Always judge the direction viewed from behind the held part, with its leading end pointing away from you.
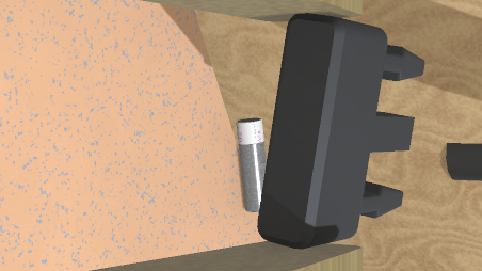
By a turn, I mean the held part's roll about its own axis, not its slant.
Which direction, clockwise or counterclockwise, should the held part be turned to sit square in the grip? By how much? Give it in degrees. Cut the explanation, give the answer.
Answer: 10.0° counterclockwise
